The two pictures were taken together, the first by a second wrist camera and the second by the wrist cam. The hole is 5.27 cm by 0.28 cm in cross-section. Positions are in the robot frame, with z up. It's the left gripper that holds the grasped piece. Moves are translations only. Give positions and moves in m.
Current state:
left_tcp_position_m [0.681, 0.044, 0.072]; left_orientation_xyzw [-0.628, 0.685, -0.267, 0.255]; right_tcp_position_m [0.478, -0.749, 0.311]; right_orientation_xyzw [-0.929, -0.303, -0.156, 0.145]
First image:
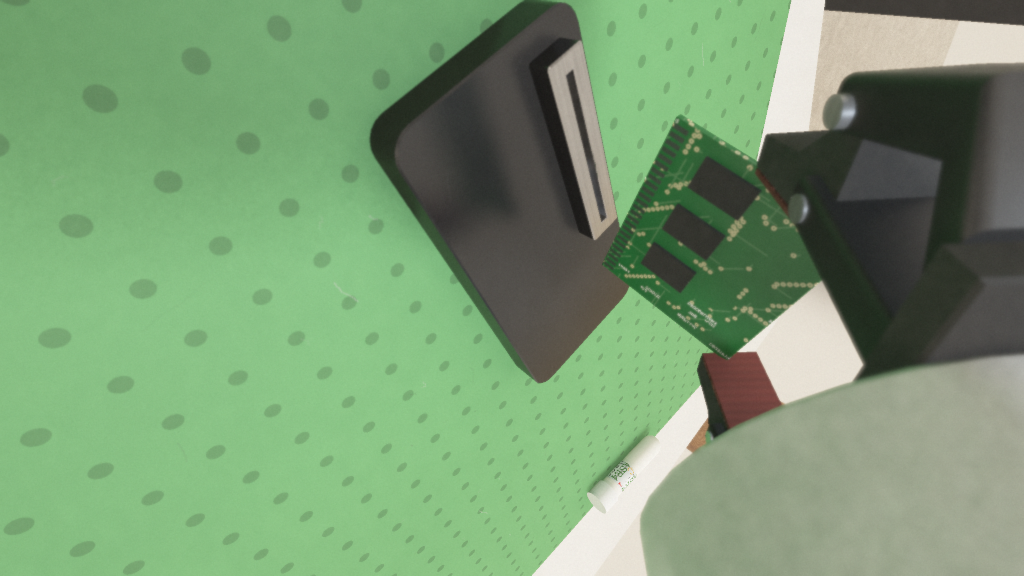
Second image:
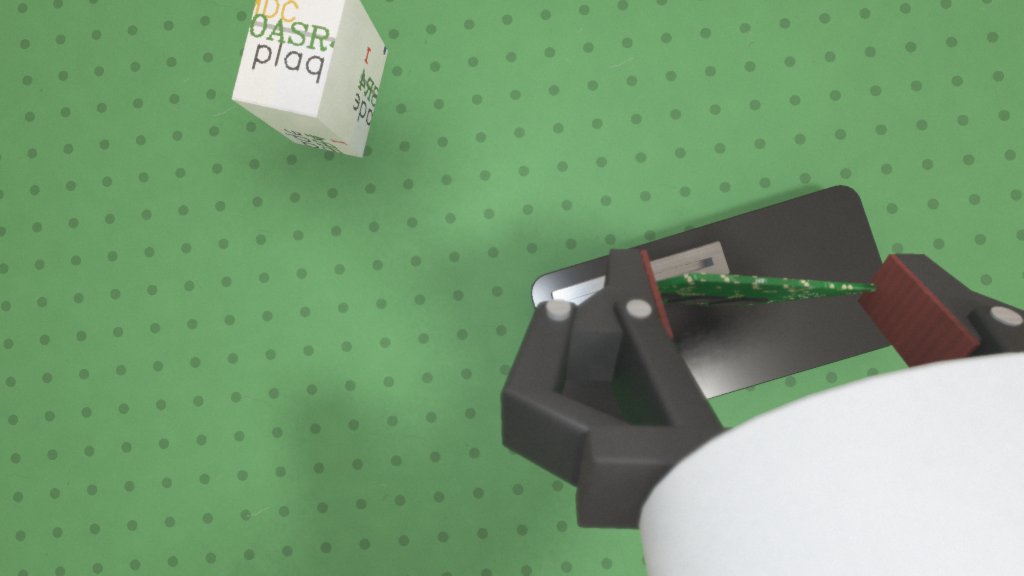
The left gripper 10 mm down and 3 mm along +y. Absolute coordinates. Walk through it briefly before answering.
Now at [0.681, 0.044, 0.072]
Move by [0.000, 0.003, -0.010]
x: 0.681 + 0.000 = 0.681
y: 0.044 + 0.003 = 0.047
z: 0.072 - 0.010 = 0.062
=> [0.681, 0.047, 0.062]
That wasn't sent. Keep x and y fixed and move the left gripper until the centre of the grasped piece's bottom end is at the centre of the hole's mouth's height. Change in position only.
[0.000, 0.000, -0.021]
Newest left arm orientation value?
[-0.628, 0.685, -0.267, 0.255]
